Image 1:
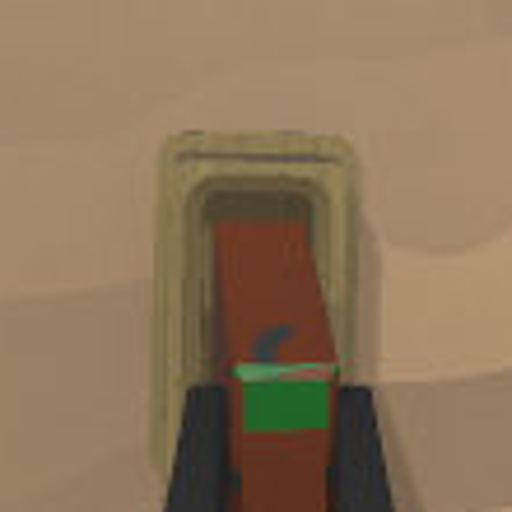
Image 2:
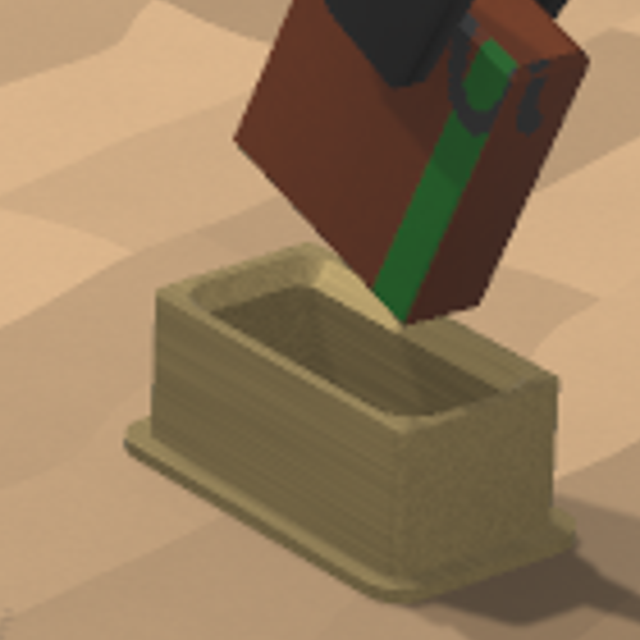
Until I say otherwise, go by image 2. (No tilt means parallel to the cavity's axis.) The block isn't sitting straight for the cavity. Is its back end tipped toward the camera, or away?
Toward
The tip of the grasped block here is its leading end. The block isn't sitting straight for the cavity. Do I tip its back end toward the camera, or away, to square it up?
Away
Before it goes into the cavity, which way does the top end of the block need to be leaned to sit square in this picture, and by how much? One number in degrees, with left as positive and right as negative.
17°
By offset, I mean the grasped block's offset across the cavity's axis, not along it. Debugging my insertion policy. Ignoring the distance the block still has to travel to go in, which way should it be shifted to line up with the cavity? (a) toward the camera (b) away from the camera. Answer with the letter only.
a
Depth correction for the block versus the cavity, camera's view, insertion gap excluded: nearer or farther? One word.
nearer
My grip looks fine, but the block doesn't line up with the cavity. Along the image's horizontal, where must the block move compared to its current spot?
To the right of it.
